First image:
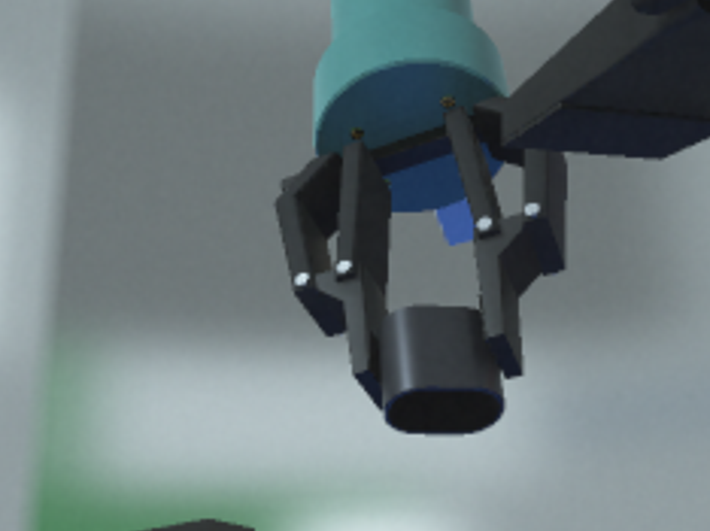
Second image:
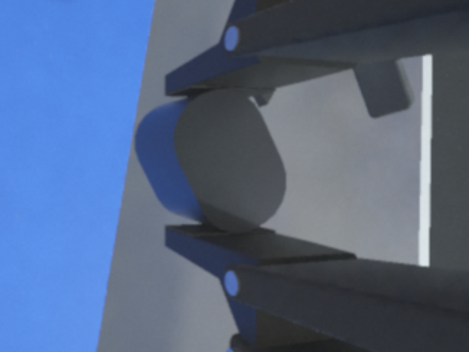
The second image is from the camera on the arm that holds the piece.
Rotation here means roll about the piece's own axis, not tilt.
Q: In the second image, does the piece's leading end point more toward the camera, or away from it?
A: away
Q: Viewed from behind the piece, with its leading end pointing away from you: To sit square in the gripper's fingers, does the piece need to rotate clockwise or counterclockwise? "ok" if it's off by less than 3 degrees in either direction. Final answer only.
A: clockwise
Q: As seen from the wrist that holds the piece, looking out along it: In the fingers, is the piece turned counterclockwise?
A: yes
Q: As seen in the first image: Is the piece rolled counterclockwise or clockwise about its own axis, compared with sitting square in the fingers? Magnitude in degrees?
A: clockwise, 28 degrees
